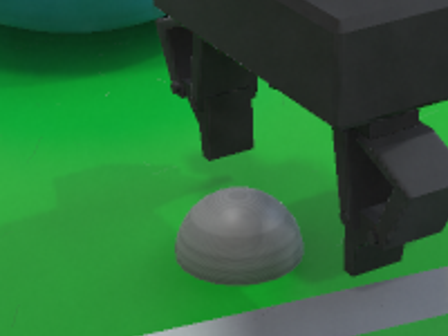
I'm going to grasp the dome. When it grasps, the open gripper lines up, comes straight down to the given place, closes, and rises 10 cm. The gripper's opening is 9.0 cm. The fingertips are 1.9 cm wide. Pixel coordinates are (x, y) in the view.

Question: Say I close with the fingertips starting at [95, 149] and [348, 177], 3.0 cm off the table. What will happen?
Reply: The fingers miss it, and close on air.
